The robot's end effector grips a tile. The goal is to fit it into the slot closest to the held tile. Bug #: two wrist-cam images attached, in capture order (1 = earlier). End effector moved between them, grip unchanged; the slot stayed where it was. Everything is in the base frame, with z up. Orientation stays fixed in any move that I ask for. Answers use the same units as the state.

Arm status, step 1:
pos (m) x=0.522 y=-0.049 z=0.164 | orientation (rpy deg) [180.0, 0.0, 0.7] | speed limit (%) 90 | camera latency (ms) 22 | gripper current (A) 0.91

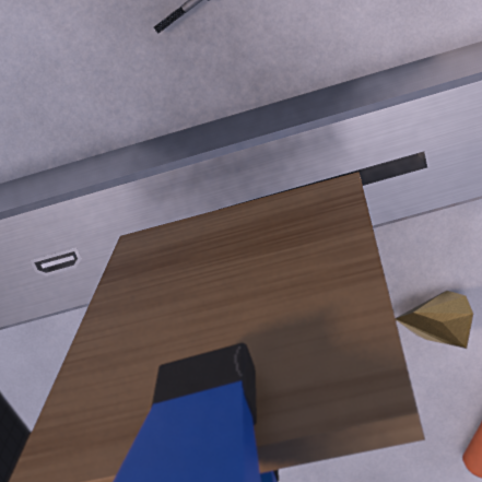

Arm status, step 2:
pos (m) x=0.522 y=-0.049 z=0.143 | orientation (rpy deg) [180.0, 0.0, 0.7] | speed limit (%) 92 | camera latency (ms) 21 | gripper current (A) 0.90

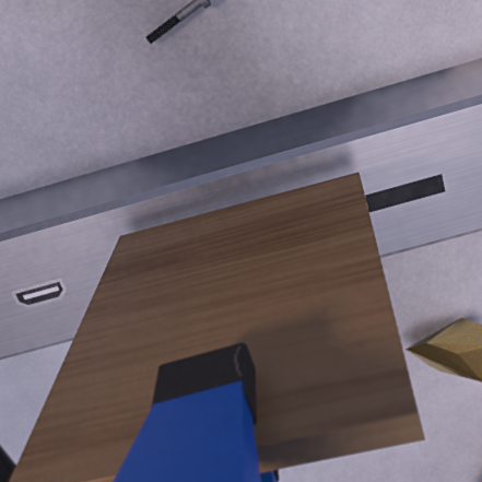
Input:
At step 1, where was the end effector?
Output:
x=0.522 y=-0.049 z=0.164
